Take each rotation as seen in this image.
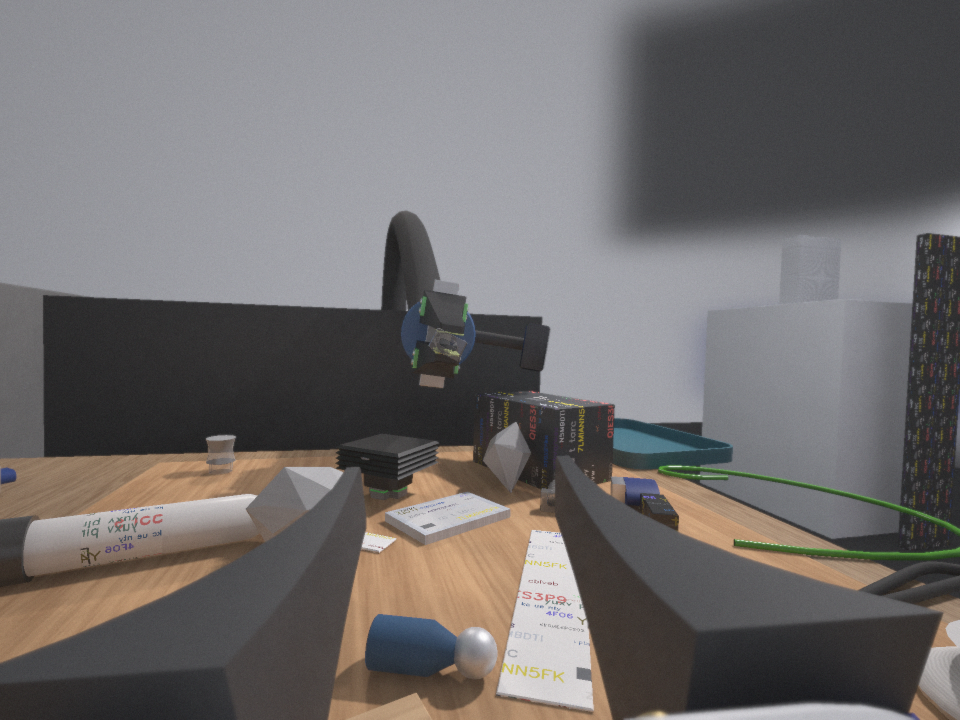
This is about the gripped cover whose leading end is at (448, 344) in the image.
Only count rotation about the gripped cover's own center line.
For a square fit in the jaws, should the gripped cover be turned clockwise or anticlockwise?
Anticlockwise
